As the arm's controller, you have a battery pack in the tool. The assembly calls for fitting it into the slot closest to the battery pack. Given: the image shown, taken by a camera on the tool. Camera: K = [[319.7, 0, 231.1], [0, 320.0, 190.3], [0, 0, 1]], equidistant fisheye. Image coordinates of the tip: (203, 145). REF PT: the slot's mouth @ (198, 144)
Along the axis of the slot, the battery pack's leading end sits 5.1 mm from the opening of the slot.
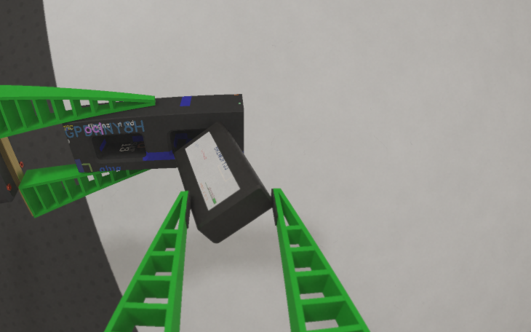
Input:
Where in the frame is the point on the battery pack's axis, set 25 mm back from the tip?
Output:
(214, 168)
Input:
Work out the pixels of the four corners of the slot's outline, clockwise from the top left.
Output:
(168, 132), (227, 130), (228, 155), (172, 157)
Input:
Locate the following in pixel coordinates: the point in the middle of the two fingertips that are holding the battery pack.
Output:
(230, 194)
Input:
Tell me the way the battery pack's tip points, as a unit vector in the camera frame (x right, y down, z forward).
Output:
[-0.30, -0.61, 0.73]
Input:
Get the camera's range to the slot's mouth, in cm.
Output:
19.9 cm
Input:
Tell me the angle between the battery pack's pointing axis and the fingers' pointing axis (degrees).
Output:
16.5°
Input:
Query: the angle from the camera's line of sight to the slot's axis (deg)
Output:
32.5°
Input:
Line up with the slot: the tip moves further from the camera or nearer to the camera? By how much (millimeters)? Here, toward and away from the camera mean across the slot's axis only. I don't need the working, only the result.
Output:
Further, 2.5 mm
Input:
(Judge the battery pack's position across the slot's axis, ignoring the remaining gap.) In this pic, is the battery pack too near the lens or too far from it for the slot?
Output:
Too near
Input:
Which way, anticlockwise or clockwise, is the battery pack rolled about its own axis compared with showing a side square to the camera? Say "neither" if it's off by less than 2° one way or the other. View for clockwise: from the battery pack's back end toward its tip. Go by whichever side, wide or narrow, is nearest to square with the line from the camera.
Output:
Anticlockwise
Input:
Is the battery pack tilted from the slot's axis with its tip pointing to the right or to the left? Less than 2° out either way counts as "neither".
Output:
Left
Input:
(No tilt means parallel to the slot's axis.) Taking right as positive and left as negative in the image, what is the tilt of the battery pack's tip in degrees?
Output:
-16.2°
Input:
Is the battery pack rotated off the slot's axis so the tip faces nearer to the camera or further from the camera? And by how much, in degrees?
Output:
Further, 3.3°
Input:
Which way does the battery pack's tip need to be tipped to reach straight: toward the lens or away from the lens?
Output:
Toward the lens, by 3.3°.
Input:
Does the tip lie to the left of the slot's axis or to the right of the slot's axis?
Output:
Right
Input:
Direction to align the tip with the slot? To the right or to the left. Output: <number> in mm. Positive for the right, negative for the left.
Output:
-2.9
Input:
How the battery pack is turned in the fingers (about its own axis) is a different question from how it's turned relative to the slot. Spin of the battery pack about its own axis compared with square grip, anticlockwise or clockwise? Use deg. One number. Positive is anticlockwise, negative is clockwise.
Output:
29.7
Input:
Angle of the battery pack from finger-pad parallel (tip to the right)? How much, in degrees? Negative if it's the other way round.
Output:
-16.5
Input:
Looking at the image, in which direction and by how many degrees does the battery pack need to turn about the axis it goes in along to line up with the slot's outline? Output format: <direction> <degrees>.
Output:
clockwise 29.6
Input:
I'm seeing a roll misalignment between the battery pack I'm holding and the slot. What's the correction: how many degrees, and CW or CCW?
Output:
29.6° CW
